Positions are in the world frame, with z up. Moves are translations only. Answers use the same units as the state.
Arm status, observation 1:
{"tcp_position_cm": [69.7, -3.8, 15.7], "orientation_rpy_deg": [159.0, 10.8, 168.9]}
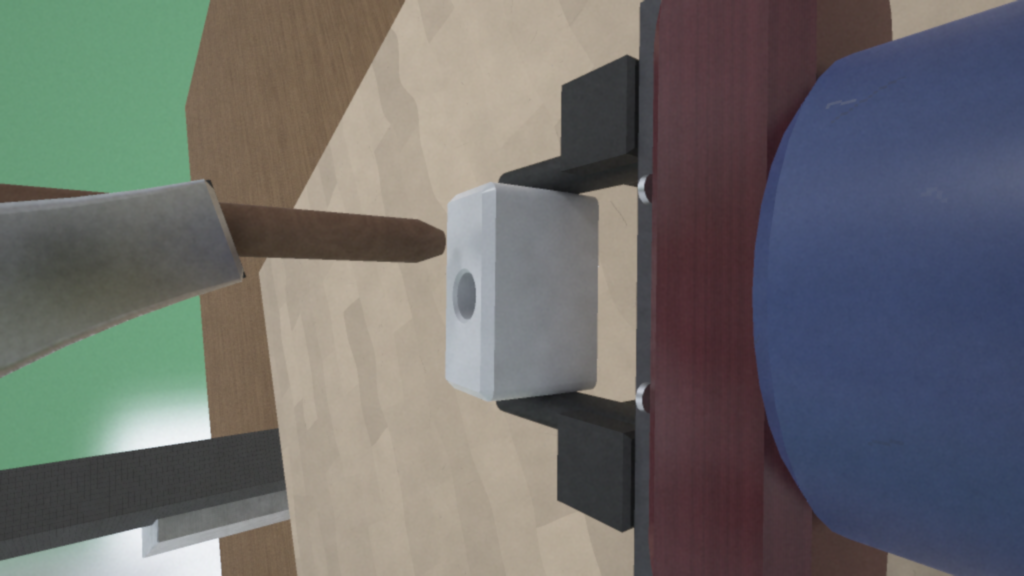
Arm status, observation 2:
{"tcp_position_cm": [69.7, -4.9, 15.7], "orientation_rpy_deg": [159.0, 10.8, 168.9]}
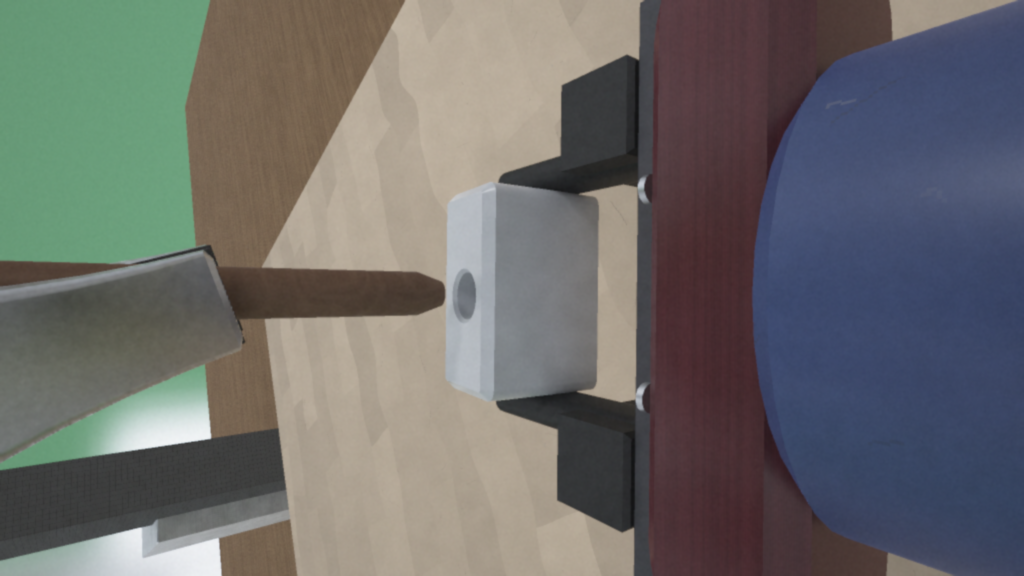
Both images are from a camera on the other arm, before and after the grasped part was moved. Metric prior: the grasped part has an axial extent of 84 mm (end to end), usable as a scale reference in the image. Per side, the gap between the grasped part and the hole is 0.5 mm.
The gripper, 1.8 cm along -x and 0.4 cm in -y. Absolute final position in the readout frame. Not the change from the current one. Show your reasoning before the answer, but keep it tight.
Now at [69.7, -4.9, 15.7]
Move by [-1.8, -0.4, 0.0]
x: 69.7 - 1.8 = 67.9
y: -4.9 - 0.4 = -5.3
z: 15.7 + 0.0 = 15.7
So: [67.9, -5.3, 15.7]

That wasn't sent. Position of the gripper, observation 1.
[69.7, -3.8, 15.7]
